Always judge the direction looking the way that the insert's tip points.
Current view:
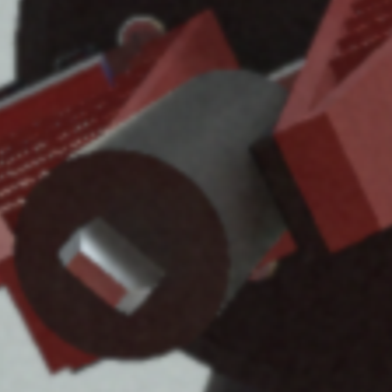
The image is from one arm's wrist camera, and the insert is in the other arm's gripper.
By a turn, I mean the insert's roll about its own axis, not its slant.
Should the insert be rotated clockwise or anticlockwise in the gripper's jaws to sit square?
Anticlockwise
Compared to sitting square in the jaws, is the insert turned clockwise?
Yes
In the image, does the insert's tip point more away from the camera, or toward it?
Toward
